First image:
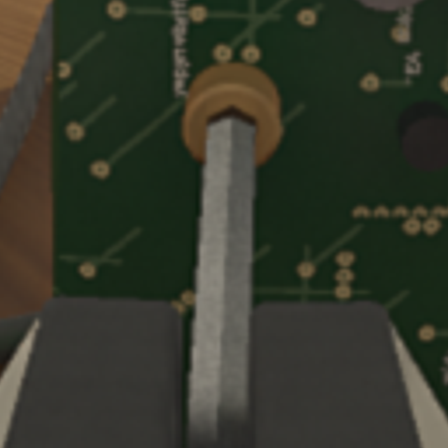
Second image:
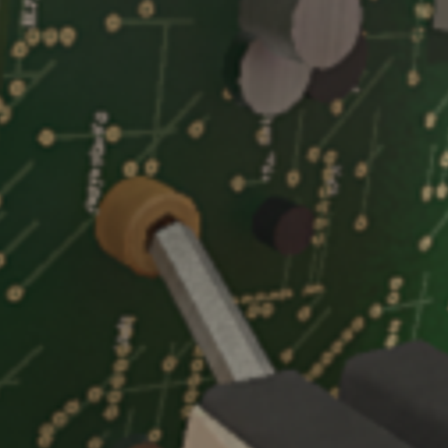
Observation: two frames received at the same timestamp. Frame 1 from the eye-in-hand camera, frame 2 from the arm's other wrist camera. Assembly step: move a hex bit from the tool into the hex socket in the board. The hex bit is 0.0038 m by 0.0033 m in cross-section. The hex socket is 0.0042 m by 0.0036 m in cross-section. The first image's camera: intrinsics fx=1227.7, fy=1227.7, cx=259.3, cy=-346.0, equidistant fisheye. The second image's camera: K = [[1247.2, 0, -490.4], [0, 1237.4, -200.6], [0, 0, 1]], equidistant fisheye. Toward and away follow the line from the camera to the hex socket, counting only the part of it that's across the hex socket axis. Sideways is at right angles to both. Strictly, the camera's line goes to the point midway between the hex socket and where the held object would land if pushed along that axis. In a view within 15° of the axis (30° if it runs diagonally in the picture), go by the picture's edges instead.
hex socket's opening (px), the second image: (164, 236)
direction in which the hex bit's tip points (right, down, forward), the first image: [0.02, -0.39, 0.92]
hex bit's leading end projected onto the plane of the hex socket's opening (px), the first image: (231, 129)
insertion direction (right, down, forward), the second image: [-0.01, 0.02, 1.00]
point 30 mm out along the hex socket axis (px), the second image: (394, 377)
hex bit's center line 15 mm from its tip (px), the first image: (223, 297)
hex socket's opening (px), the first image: (231, 130)
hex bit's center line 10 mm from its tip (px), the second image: (218, 326)
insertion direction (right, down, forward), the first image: [-0.01, 0.02, 1.00]
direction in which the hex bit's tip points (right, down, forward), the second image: [0.02, -0.39, 0.92]
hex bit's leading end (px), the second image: (169, 238)
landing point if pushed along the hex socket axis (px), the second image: (164, 235)

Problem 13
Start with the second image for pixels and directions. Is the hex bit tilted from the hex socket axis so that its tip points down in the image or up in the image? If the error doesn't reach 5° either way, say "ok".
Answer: up

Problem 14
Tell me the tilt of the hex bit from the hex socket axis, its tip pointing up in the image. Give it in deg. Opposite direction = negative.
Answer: 21
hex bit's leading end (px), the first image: (231, 133)
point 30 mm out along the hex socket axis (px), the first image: (223, 339)
